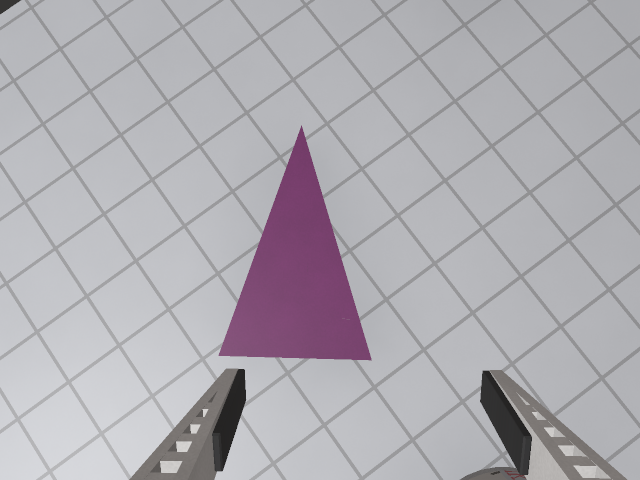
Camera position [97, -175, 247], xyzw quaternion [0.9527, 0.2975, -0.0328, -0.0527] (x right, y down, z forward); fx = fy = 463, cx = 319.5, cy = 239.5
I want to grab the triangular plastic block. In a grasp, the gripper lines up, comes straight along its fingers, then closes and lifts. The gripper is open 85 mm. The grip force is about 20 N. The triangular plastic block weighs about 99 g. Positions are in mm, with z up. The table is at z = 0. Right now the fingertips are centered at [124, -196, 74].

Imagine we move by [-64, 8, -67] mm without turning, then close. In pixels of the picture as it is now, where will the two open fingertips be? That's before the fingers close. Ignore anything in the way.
[179, 273] and [342, 273]

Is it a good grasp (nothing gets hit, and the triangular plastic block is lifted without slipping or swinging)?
No.

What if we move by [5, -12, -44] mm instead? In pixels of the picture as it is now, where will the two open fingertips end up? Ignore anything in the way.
[257, 393] and [445, 394]

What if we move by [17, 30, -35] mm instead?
[331, 335] and [525, 335]

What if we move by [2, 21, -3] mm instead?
[284, 338] and [513, 338]
